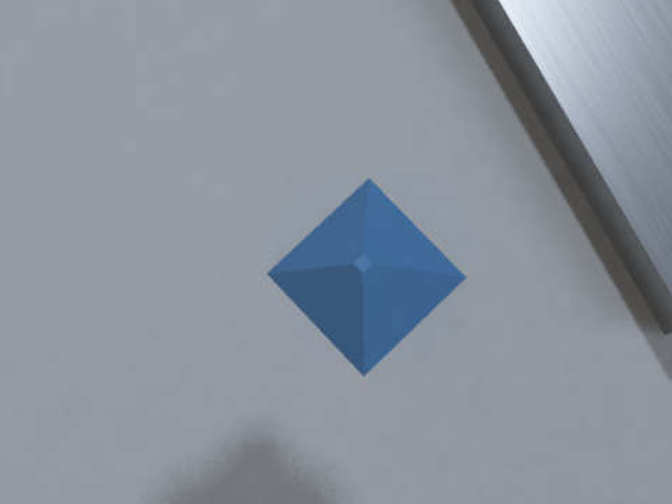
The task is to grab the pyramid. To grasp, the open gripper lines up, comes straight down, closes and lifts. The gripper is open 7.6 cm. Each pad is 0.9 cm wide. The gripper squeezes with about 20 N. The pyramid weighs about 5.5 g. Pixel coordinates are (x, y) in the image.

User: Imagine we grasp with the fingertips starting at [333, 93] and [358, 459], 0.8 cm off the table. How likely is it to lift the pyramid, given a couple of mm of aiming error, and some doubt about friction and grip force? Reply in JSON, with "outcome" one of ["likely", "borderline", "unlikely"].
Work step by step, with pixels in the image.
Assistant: Way in: clear.
The fingers overlap it by 1.1 cm from their tips.
They meet a corner or a slope.
That's too steep for friction to hold.
Answer: {"outcome": "unlikely"}
